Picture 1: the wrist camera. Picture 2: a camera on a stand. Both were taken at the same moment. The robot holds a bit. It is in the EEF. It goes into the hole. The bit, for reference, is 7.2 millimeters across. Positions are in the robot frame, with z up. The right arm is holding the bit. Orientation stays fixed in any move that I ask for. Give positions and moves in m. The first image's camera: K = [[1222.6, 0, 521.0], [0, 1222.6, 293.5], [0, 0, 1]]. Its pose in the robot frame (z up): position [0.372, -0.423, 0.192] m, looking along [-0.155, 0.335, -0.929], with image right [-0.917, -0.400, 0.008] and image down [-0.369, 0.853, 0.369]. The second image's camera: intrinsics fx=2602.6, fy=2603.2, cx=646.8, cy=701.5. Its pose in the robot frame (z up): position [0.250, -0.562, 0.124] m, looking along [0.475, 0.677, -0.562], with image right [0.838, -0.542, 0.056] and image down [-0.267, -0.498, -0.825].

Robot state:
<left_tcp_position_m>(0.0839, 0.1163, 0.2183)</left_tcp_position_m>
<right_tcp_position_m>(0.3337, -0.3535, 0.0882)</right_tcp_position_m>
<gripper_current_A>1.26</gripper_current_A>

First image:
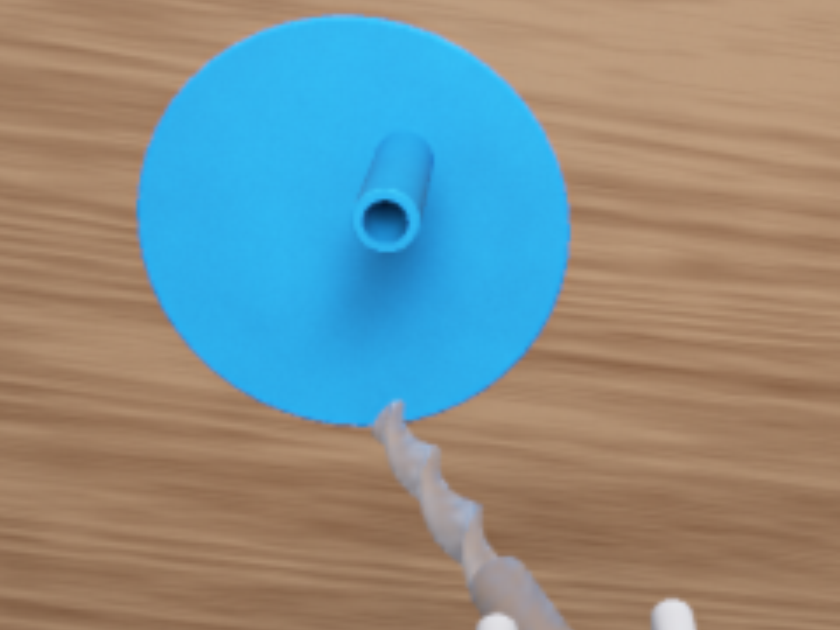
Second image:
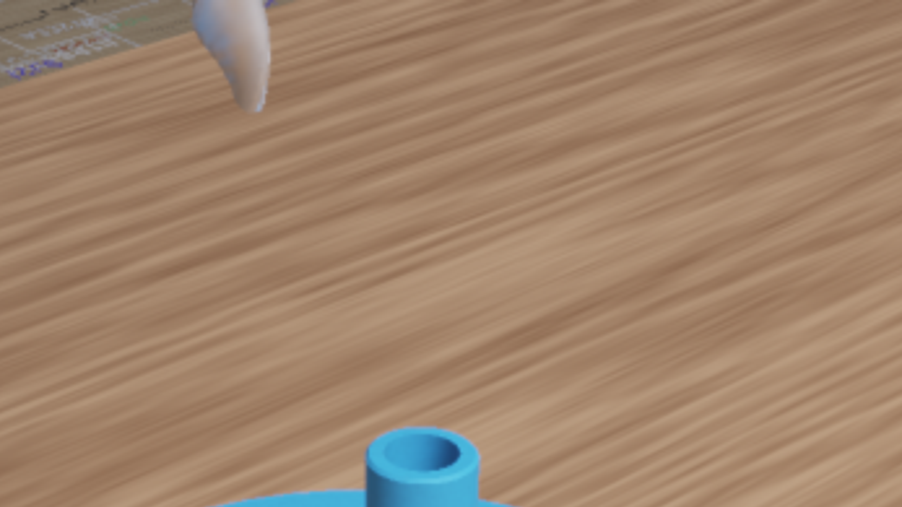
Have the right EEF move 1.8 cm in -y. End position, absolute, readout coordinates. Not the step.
(0.3337, -0.3715, 0.0882)
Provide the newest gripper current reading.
1.26 A
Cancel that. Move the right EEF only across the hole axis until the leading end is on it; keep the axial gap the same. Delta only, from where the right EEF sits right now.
(0.0105, -0.0168, 0.0000)
